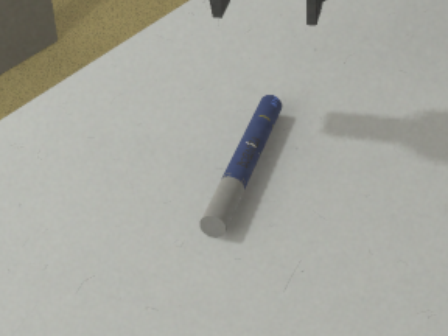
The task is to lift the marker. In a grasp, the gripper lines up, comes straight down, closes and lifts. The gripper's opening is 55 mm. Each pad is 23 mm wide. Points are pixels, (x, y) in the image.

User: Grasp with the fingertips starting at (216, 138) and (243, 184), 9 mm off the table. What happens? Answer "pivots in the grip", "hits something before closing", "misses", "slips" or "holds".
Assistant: hits something before closing
